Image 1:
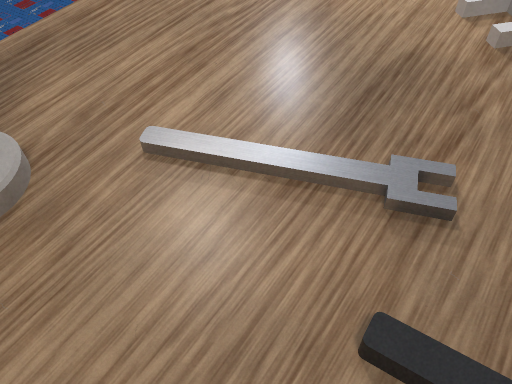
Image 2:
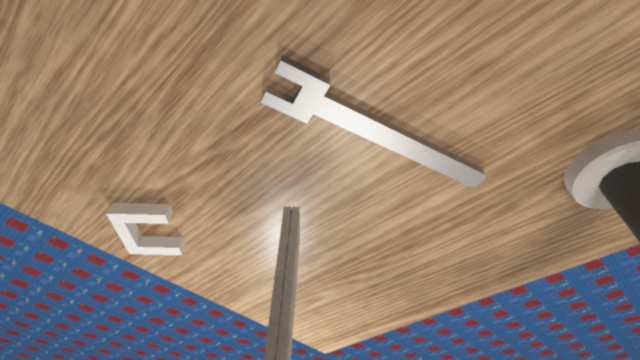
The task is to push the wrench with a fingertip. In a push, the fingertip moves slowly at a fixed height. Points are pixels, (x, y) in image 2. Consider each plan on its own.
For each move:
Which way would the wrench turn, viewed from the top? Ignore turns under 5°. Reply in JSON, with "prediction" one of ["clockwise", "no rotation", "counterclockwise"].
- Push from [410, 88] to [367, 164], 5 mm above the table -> {"prediction": "clockwise"}
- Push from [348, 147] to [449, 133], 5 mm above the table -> {"prediction": "counterclockwise"}
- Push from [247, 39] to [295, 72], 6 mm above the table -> {"prediction": "no rotation"}
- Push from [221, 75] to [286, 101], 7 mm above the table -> {"prediction": "no rotation"}
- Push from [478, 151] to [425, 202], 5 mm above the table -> {"prediction": "clockwise"}
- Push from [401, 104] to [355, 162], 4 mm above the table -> {"prediction": "clockwise"}
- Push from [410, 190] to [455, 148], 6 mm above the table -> {"prediction": "counterclockwise"}
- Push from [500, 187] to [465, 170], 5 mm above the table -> {"prediction": "no rotation"}
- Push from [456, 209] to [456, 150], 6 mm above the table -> {"prediction": "counterclockwise"}
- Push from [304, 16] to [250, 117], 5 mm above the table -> {"prediction": "counterclockwise"}
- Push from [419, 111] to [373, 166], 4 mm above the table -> {"prediction": "clockwise"}
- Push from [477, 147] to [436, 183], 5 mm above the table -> {"prediction": "clockwise"}
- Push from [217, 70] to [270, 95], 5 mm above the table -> {"prediction": "no rotation"}
